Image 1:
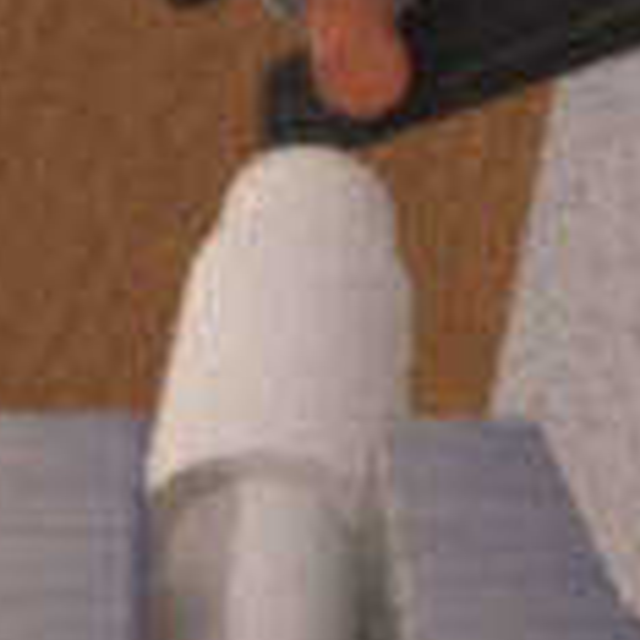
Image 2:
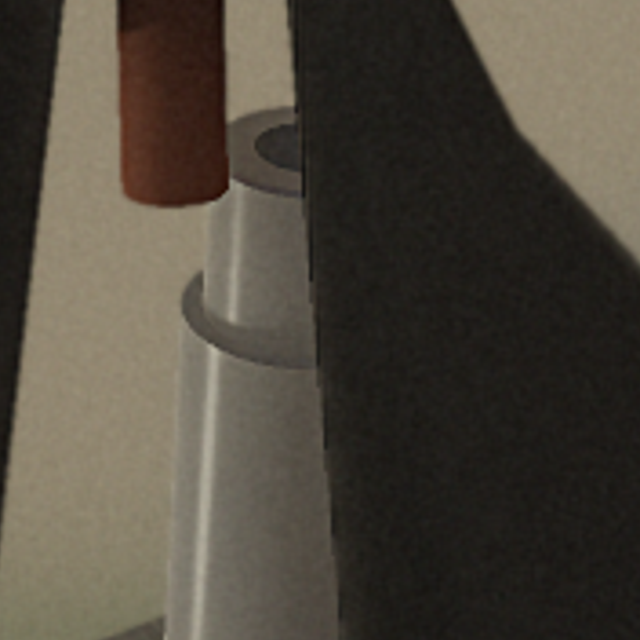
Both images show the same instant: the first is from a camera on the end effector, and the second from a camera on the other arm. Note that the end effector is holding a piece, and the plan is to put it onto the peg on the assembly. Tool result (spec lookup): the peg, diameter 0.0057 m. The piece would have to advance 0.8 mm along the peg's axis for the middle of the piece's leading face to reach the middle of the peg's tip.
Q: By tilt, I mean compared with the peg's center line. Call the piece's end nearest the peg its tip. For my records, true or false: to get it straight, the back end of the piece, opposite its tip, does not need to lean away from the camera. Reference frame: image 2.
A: True

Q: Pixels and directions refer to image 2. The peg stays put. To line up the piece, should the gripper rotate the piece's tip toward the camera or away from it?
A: Rotate the tip 6° away from the camera.

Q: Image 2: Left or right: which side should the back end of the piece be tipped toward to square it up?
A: Right

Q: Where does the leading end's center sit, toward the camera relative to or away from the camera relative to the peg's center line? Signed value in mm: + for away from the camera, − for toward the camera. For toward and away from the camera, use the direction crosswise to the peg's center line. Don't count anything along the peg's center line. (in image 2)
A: +8

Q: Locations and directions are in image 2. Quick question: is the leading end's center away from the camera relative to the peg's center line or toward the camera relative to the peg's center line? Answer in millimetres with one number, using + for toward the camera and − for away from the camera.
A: -8
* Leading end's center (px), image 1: (310, 220)
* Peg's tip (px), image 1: (361, 74)
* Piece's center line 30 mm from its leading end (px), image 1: (273, 496)
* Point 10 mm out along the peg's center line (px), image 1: (375, 146)
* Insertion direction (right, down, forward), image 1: [0.02, -0.65, 0.76]
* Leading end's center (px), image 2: (309, 147)
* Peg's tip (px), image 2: (174, 187)
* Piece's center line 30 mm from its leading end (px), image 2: (280, 600)
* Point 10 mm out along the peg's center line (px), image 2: (178, 361)
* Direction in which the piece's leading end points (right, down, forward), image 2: [0.06, -0.94, -0.34]
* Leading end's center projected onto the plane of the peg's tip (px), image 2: (309, 134)
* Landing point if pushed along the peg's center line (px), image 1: (309, 214)

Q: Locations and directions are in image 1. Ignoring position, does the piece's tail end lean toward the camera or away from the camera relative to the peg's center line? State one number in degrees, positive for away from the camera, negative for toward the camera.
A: -1
